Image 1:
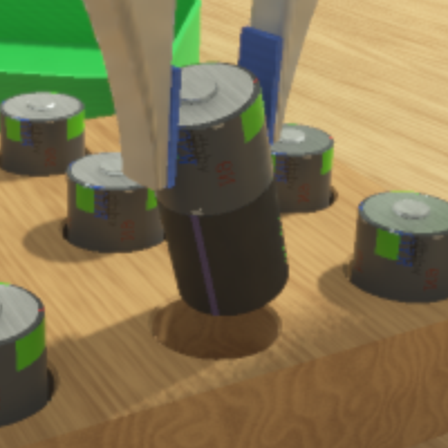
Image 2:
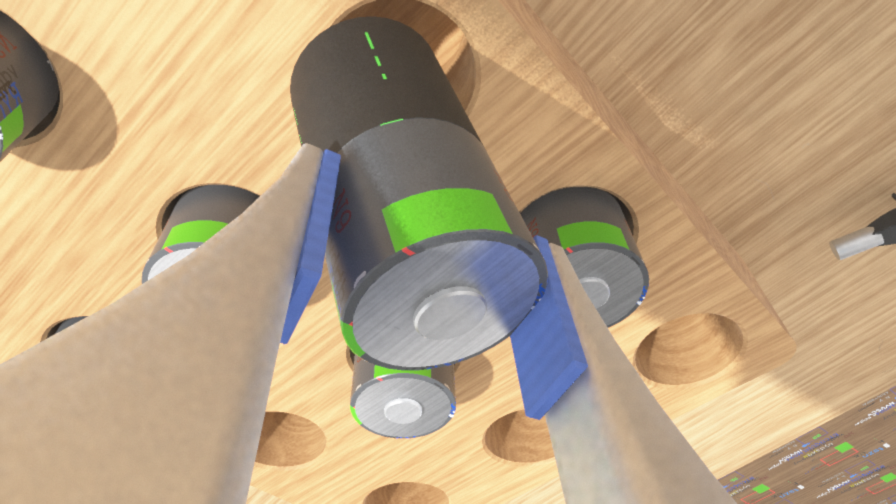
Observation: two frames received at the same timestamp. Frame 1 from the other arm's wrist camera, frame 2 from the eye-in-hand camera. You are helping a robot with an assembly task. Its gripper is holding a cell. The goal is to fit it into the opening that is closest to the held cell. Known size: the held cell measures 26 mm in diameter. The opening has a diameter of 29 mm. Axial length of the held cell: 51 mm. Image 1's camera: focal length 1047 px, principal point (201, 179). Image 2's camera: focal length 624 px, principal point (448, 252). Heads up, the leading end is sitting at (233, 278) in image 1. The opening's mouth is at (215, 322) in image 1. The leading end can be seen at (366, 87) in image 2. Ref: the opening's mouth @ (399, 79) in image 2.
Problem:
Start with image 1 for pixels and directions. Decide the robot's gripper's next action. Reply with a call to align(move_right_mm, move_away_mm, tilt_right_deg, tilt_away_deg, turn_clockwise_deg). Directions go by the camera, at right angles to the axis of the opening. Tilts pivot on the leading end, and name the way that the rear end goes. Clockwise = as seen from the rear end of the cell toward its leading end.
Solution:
align(-3.7, -4.6, 11, 13, 0)
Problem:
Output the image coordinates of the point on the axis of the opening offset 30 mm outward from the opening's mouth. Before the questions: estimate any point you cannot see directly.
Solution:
(220, 204)
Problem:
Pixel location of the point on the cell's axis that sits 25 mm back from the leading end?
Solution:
(216, 191)
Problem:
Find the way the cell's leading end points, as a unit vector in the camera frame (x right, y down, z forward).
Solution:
[0.17, 0.80, 0.57]
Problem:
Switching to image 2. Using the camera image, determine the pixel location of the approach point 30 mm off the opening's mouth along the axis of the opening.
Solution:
(394, 162)
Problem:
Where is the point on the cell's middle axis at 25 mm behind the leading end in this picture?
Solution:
(400, 179)
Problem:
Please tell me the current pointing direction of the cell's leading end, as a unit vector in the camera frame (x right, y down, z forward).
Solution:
[-0.28, -0.71, 0.65]
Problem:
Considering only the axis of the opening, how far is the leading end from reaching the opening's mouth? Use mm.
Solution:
9.3 mm
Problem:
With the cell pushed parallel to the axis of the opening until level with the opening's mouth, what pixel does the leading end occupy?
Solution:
(369, 66)
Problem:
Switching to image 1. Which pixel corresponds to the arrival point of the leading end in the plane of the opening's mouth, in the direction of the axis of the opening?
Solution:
(231, 312)
